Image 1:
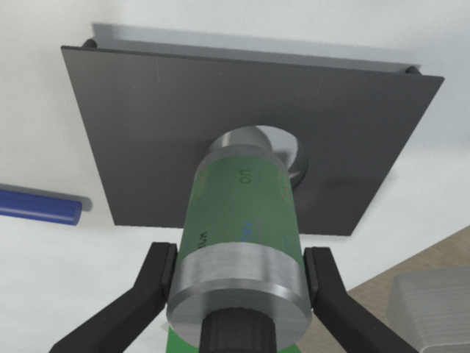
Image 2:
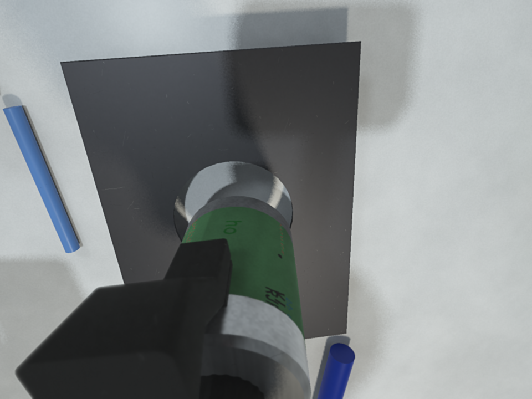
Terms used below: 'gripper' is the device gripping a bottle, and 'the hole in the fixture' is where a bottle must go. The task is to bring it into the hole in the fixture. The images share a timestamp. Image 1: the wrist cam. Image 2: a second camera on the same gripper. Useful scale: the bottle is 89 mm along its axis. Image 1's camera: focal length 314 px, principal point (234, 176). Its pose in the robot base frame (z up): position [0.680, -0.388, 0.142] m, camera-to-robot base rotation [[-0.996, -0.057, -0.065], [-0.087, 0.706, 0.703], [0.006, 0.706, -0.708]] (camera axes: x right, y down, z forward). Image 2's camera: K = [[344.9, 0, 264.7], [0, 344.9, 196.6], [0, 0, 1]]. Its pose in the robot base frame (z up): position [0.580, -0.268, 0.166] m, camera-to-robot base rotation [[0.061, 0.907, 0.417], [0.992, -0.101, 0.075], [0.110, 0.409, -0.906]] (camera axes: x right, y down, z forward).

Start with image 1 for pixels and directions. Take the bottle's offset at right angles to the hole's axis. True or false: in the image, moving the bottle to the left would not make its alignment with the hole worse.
False

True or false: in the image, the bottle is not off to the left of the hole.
False

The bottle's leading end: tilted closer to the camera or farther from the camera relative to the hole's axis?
Farther

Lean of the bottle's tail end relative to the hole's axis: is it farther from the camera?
No

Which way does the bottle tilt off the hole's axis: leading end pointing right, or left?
Right

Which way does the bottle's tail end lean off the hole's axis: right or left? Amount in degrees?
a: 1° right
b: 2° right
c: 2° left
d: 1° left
c
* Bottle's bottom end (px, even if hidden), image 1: (242, 181)
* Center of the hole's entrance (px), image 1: (255, 168)
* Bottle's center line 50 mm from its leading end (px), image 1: (240, 260)
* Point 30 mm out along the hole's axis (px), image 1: (258, 212)
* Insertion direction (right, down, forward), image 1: [-0.01, -0.71, 0.71]
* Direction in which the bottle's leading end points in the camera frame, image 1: [0.03, -0.62, 0.79]
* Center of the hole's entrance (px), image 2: (234, 218)
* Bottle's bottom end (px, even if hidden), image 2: (239, 240)
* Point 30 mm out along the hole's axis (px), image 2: (236, 252)
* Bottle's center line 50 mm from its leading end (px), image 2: (229, 325)
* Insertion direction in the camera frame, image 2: [-0.11, -0.41, 0.91]
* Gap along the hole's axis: 9 mm
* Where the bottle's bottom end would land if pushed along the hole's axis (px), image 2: (238, 231)
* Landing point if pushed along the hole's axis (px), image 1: (241, 169)

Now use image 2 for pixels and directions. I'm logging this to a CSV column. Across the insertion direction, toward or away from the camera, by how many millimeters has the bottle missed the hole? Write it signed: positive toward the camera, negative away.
-7

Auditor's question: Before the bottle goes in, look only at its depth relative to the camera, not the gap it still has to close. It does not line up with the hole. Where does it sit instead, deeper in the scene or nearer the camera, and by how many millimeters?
Deeper in the scene, 7 mm
